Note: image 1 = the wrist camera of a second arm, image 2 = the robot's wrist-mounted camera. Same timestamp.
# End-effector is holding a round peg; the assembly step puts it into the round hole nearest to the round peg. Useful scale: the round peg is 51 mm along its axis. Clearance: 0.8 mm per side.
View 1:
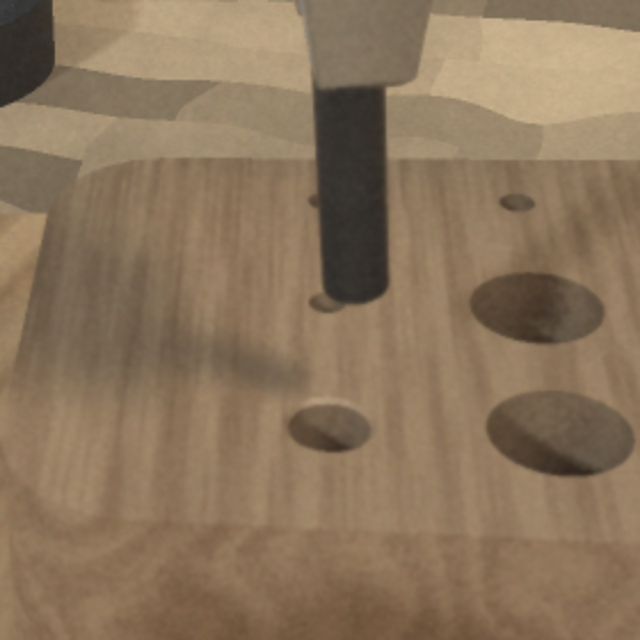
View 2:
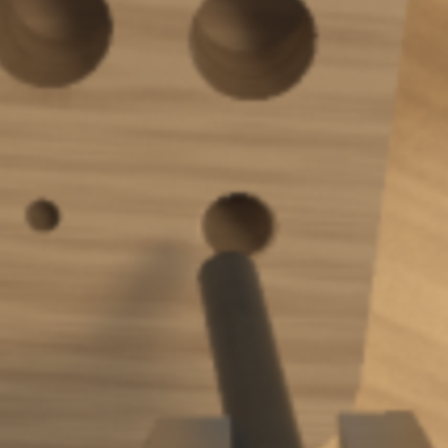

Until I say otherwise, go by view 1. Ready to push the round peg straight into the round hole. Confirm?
No. Swing the round peg's back end 4° right and 6° away from the camera, pivoting on its leading end. Shift the round peg 1.5 mm left and 1.4 mm toward the camera. Then push it straight in.
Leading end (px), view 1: [355, 288]
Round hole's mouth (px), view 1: [329, 424]
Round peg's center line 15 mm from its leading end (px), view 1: [350, 145]
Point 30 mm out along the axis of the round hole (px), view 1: [347, 130]
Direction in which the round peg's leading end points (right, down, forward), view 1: [0.20, 0.74, 0.64]
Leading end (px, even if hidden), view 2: [227, 274]
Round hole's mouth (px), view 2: [237, 227]
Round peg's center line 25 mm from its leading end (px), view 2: [265, 440]
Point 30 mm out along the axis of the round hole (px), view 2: [244, 377]
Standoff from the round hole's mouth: 13.9 mm
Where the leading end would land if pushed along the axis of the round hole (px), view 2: [225, 212]
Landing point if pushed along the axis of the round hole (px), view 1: [347, 416]
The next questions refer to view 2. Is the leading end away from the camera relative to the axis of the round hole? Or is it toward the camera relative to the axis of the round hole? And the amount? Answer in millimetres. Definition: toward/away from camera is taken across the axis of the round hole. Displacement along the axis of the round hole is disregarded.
Toward, 1.7 mm
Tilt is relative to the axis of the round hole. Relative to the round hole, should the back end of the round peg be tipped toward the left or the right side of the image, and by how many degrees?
Toward the left side, 6 degrees
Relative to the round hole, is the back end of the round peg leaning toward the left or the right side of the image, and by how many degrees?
Toward the right side, 6 degrees
